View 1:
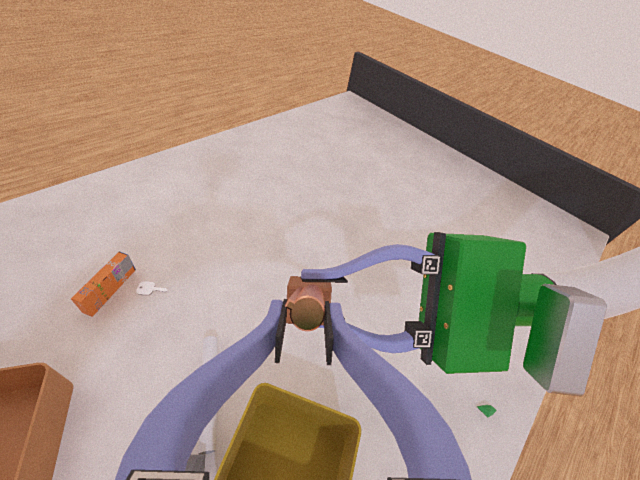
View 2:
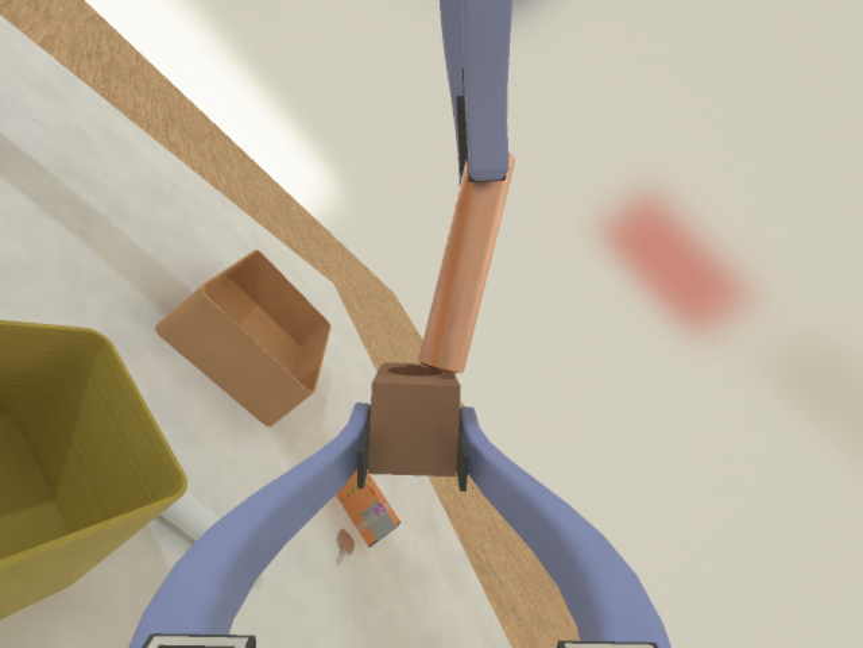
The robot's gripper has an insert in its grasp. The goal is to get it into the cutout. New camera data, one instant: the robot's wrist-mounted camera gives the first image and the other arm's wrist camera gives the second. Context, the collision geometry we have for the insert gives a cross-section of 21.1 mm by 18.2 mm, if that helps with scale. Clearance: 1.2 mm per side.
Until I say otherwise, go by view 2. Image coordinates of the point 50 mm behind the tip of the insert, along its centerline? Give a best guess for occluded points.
(471, 240)
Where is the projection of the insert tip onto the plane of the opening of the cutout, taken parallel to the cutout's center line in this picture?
(440, 371)
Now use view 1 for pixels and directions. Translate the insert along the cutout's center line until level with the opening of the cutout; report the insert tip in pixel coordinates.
(311, 295)
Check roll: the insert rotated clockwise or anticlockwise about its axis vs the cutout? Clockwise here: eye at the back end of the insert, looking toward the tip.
Clockwise
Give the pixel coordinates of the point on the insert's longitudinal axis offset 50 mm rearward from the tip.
(309, 304)
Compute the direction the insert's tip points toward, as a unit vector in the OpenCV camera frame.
[0.00, 0.07, 1.00]
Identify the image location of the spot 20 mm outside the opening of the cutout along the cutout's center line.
(310, 317)
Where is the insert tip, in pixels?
(311, 296)
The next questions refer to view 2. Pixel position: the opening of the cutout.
(414, 371)
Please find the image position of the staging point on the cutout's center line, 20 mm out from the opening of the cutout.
(416, 318)
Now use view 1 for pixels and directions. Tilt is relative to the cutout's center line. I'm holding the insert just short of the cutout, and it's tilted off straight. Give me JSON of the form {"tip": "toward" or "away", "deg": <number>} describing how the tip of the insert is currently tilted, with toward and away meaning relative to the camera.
{"tip": "away", "deg": 11}
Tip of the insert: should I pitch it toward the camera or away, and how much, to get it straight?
Toward, 11°
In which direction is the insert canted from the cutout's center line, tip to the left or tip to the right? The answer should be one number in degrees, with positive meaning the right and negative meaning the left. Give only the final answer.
1
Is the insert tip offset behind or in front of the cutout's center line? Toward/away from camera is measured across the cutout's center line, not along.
In front
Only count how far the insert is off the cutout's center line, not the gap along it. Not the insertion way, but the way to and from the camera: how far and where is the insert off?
10.2 mm too close to the camera
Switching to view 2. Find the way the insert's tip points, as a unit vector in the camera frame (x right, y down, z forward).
[-0.23, 0.97, 0.03]
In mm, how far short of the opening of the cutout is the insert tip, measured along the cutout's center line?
1.7 mm
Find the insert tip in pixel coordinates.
(440, 367)
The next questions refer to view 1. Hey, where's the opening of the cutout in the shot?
(311, 308)
